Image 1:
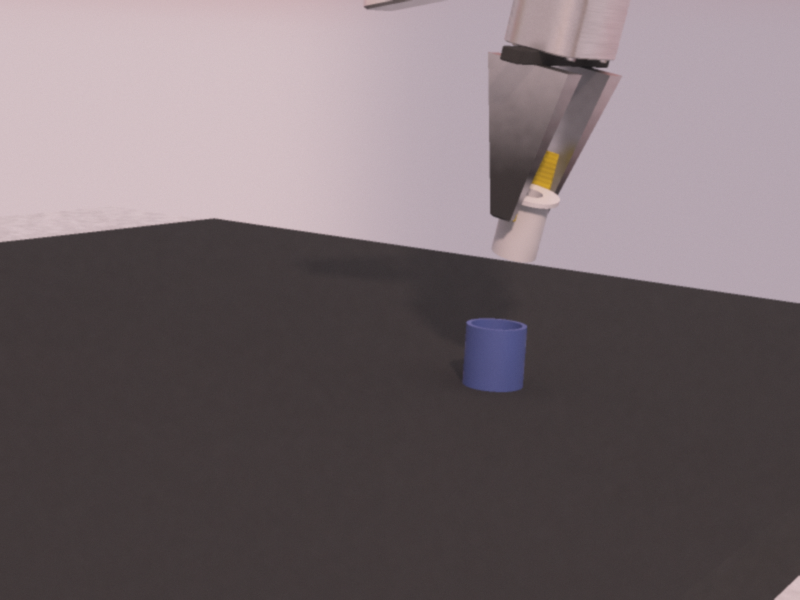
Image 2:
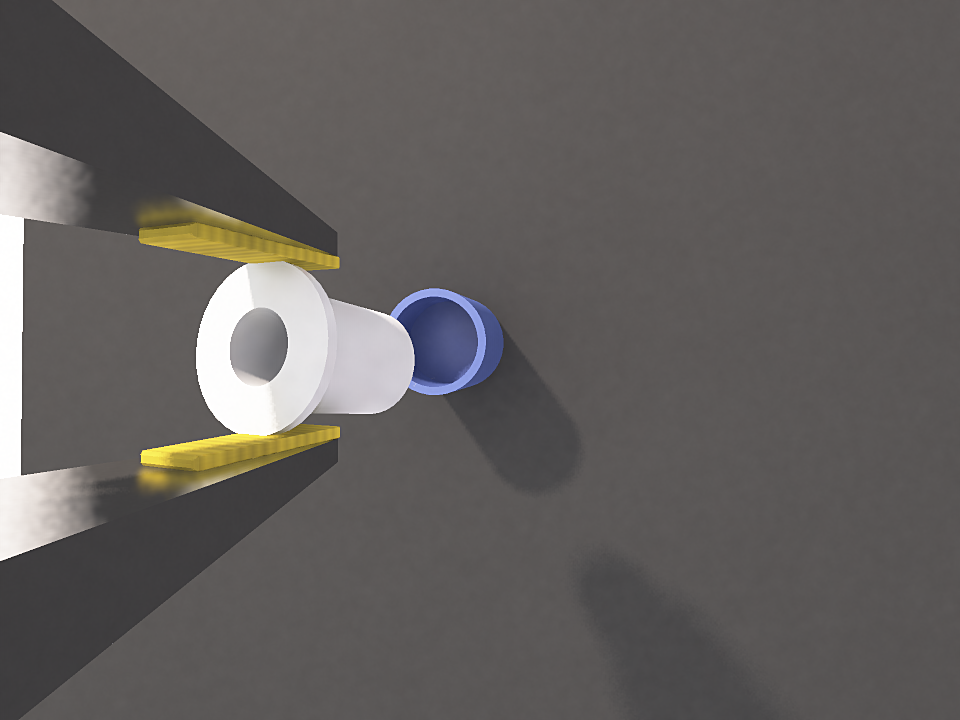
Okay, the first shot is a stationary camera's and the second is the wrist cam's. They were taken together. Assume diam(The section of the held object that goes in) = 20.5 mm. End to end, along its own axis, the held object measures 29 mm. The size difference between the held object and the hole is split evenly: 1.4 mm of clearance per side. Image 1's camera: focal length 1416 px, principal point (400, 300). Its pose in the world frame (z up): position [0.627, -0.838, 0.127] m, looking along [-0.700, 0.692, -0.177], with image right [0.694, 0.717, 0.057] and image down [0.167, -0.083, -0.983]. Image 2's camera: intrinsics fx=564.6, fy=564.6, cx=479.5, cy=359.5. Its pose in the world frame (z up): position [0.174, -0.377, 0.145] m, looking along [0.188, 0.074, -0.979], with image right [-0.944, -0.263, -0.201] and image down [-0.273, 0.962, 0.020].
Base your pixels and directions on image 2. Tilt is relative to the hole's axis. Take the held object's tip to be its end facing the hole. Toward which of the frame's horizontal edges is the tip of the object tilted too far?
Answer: Toward the bottom edge

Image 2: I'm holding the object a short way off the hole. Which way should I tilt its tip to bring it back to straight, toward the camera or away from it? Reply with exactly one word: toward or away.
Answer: away

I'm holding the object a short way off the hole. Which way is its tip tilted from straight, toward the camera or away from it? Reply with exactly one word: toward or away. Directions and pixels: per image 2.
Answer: toward

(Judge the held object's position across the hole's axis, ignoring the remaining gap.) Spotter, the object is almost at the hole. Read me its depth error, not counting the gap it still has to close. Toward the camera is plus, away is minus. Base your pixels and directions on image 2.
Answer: -3.7 mm

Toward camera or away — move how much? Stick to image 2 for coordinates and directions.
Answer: 3.7 mm toward the camera.
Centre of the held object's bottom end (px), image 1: (513, 253)
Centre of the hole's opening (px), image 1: (496, 324)
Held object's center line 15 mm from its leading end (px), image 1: (521, 222)
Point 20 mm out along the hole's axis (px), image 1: (499, 280)
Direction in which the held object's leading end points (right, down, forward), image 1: [-0.21, 0.90, 0.38]
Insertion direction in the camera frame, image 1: [-0.06, 0.98, 0.18]
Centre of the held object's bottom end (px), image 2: (371, 362)
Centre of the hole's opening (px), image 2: (433, 341)
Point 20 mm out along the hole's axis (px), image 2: (408, 340)
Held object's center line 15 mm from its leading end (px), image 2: (320, 355)
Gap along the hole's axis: 32.4 mm
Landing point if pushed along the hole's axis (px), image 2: (420, 359)
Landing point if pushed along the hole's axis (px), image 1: (508, 324)

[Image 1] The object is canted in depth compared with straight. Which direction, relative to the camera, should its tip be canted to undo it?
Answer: Toward the camera

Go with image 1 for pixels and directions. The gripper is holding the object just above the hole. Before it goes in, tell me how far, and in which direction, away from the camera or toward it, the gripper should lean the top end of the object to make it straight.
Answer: 12 degrees, away from the camera
